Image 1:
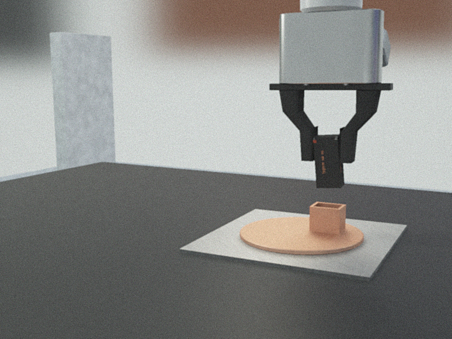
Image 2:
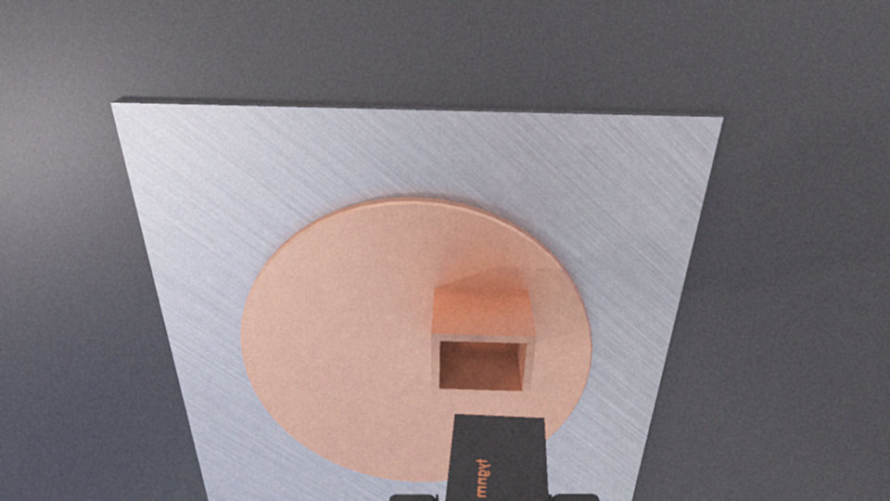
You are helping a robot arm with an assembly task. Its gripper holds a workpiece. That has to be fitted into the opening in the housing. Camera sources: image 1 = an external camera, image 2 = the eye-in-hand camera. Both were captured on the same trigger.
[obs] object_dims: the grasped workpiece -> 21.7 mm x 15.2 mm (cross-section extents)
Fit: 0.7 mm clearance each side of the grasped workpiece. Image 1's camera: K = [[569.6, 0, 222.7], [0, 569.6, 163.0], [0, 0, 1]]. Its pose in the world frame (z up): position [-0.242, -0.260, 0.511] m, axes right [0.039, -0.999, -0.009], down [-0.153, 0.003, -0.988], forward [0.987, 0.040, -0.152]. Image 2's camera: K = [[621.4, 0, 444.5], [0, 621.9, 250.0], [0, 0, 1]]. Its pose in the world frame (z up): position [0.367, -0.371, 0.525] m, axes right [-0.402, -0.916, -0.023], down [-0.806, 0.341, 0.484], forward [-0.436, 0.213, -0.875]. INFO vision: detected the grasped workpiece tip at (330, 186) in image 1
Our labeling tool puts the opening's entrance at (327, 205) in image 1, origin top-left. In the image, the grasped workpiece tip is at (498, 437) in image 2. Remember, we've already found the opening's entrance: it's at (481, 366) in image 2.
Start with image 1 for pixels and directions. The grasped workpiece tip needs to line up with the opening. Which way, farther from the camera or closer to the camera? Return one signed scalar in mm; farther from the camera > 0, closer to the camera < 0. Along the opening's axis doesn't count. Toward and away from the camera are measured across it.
7.0

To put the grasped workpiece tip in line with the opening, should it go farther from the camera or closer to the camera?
farther
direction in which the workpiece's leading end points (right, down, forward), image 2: [0.09, -0.53, 0.84]
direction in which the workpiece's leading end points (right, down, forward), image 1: [0.10, 0.98, 0.17]

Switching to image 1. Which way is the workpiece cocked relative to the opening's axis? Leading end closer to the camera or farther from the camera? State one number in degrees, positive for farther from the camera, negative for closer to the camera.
2

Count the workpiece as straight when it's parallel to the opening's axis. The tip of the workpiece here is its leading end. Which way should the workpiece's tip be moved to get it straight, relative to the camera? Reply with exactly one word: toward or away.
toward
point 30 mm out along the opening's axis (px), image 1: (328, 172)
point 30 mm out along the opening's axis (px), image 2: (485, 452)
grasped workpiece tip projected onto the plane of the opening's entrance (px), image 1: (330, 207)

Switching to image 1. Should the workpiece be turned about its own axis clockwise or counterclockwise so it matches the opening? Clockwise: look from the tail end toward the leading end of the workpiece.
clockwise
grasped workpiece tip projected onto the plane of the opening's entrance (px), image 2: (495, 384)
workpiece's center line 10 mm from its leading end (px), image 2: (498, 470)
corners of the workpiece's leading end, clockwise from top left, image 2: (454, 413), (544, 417), (541, 460), (456, 455)

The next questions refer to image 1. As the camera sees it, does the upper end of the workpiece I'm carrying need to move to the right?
Yes

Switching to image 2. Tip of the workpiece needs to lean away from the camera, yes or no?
Yes
